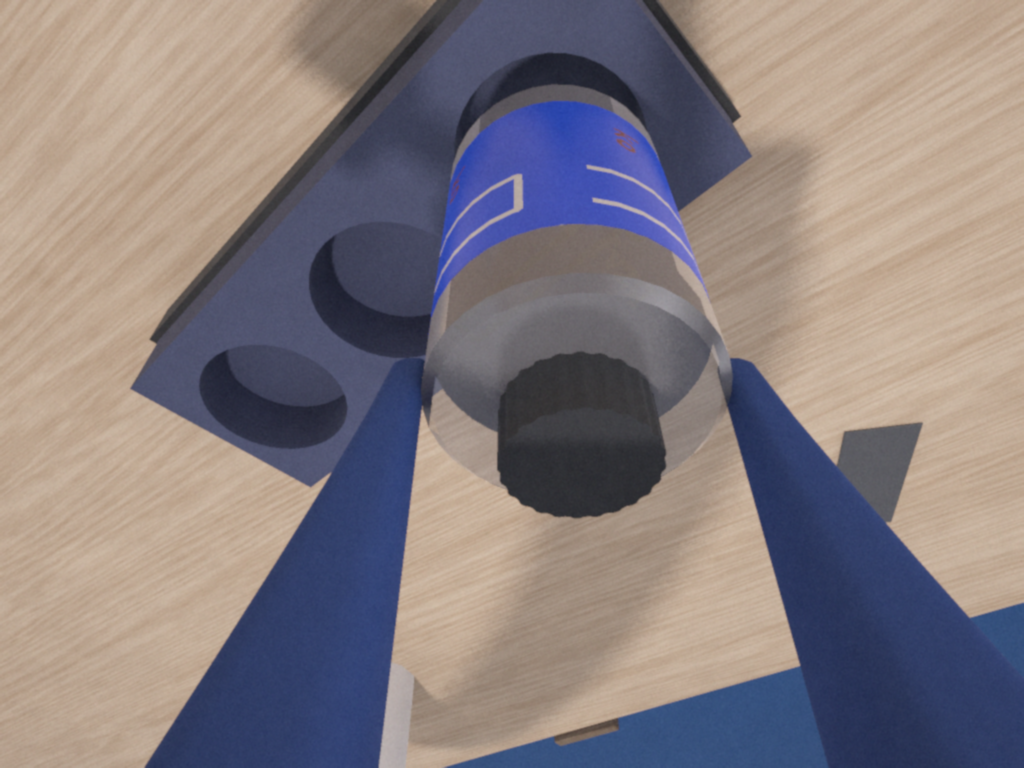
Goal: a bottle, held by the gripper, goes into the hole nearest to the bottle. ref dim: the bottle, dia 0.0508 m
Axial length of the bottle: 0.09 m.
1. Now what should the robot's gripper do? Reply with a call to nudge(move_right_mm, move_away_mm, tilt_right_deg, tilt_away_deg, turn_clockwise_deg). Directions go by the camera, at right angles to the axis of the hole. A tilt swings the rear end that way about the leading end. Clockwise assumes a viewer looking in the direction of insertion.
nudge(-0.1, 1.8, 0, 0, 0)
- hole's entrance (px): x=550, y=154
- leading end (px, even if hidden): x=554, y=187
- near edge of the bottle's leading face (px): x=545, y=91
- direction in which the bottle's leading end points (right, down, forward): [0.00, -0.68, 0.74]
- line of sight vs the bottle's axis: 27°
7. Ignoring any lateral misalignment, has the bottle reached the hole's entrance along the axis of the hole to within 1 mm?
no
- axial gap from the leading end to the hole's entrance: 22.6 mm
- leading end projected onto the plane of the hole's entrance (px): x=550, y=148
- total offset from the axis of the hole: 1.8 mm
